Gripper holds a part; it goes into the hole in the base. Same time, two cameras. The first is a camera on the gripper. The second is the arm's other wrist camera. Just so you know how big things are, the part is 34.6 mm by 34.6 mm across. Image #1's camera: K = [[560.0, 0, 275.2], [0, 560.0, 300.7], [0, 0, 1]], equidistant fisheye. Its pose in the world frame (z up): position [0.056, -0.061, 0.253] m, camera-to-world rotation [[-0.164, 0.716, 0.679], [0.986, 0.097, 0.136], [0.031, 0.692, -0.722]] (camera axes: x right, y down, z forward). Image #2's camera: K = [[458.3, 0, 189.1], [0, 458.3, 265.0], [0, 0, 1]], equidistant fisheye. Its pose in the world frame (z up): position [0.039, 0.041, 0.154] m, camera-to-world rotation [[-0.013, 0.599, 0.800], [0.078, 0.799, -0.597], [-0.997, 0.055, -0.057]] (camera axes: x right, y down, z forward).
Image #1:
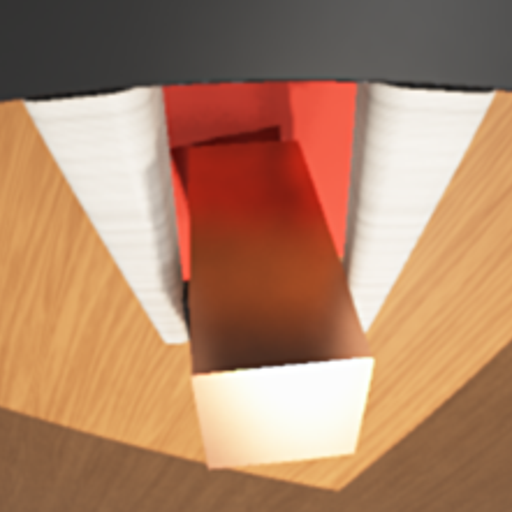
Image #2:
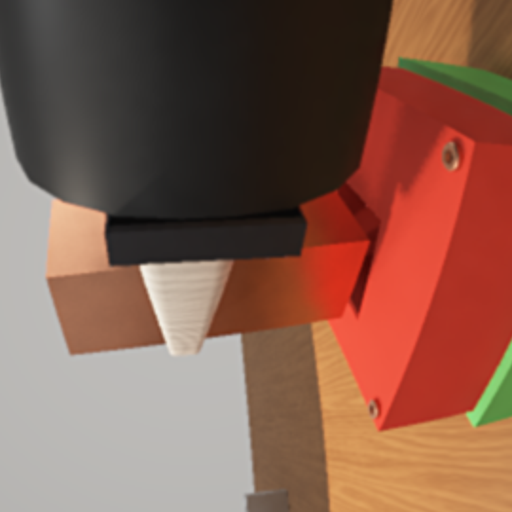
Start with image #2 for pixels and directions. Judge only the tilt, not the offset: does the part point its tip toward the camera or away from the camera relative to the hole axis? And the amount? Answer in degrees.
Away, 4°
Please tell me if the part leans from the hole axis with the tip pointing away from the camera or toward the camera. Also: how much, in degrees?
Away, 4°
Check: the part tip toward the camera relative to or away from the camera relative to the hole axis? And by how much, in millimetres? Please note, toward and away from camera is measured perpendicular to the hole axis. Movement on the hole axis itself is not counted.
Toward, 4.3 mm
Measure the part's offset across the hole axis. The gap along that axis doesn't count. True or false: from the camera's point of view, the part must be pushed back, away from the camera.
True
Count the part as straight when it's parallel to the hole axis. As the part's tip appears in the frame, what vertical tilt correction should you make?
Tip tilted down
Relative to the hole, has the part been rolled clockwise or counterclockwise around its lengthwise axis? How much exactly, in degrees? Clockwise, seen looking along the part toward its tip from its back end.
Clockwise, 11°
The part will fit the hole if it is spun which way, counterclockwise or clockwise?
counterclockwise
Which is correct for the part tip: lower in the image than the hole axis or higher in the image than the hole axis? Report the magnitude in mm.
Lower, 0.8 mm
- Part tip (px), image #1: [245, 189]
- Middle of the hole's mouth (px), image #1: [235, 184]
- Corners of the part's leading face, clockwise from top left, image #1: [188, 147], [298, 140], [296, 228], [197, 236]
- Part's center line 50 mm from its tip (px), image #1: [261, 291]
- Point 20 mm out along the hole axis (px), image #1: [233, 218]
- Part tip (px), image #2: [334, 246]
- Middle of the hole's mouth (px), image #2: [348, 243]
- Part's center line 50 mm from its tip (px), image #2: [189, 262]
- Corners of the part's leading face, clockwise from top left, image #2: [324, 175], [369, 240], [342, 317], [307, 250]
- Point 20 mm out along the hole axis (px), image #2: [295, 246]
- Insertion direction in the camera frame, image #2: [1.00, -0.05, 0.06]
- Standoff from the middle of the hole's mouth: 7.1 mm
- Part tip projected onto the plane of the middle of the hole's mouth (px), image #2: [353, 245]
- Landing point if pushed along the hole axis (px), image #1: [245, 178]
